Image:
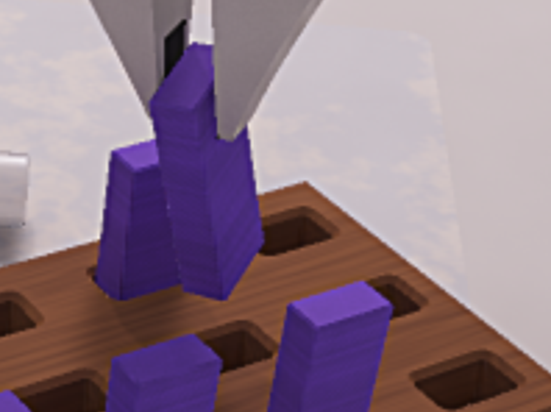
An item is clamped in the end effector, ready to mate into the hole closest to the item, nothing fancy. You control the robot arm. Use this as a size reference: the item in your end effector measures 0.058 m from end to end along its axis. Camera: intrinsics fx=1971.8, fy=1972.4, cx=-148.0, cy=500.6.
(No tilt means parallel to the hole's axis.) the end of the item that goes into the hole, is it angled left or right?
right
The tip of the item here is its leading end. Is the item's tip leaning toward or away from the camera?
It's leaning away from the camera.
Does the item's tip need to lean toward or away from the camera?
It needs to lean toward the camera.
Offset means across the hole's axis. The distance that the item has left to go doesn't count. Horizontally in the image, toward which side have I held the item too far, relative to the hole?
The left.
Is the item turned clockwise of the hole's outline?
No.
